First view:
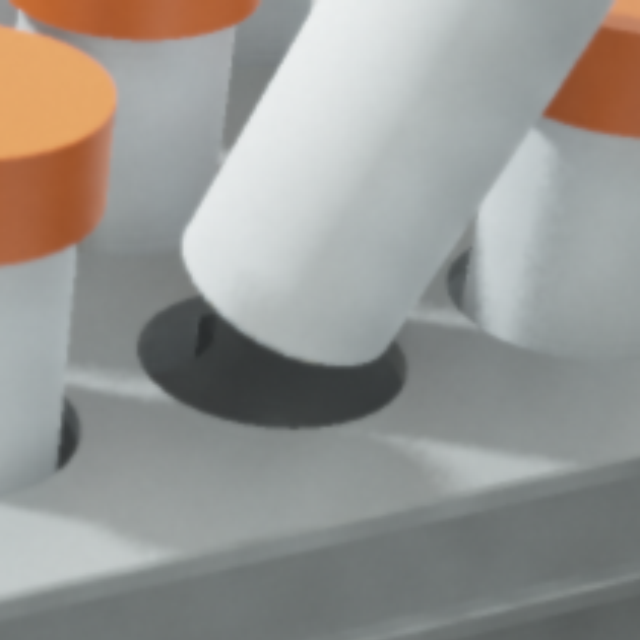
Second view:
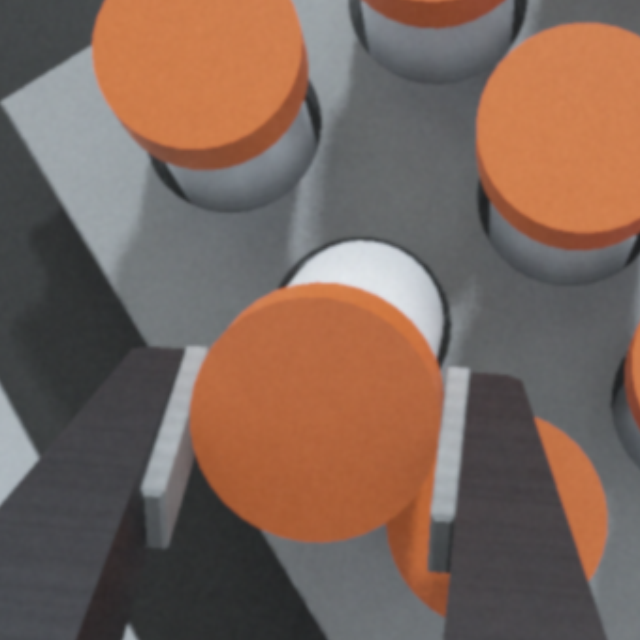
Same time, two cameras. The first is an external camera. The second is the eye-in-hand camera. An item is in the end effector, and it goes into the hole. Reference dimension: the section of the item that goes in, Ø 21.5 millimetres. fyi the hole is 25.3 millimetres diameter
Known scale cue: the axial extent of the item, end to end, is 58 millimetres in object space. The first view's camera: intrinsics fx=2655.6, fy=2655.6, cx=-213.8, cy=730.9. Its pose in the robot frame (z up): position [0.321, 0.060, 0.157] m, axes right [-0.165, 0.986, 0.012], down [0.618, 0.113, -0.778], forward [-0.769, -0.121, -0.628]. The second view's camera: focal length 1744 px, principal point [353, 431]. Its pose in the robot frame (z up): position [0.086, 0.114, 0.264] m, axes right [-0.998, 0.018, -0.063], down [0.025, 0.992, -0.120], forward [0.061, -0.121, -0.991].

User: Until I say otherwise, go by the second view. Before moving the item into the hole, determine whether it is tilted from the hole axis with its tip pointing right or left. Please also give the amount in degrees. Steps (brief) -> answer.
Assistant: Tip at [363, 319]
50 mm back along its center line: [323, 403]
If it were straight, that would be at [336, 233]
The difference has a component of 15.1 px left
At about 9.4 px/mm, that's 15.1 / 9.4 = 1.6 mm
Its top leans asin(1.6 / 50) = 2° that way, so its tip points right
Final answer: 2 degrees right

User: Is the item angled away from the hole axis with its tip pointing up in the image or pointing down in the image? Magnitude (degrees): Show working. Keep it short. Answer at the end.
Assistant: Tip at [363, 319]
50 mm back along its center line: [323, 403]
If it were straight, that would be at [336, 233]
The difference has a component of 164.3 px down in the image
At about 9.28 px/mm, that's 164.3 / 9.28 = 17.7 mm
Its top leans asin(17.7 / 50) = 21° that way, so its tip points up in the image
Final answer: 21 degrees up
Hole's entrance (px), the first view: [271, 356]
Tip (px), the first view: [281, 296]
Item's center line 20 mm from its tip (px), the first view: [389, 121]
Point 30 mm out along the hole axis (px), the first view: [315, 58]
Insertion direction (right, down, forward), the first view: [-0.01, 0.78, 0.63]
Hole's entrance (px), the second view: [359, 326]
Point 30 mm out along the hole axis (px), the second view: [344, 282]
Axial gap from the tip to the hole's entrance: 6.0 mm
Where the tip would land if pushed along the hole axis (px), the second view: [366, 327]
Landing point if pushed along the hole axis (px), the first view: [273, 351]

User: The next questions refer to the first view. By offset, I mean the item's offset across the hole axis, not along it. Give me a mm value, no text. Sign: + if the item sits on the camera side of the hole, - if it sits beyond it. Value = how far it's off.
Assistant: -0.9

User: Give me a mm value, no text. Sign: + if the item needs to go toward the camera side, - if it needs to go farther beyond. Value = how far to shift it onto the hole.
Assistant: 0.9
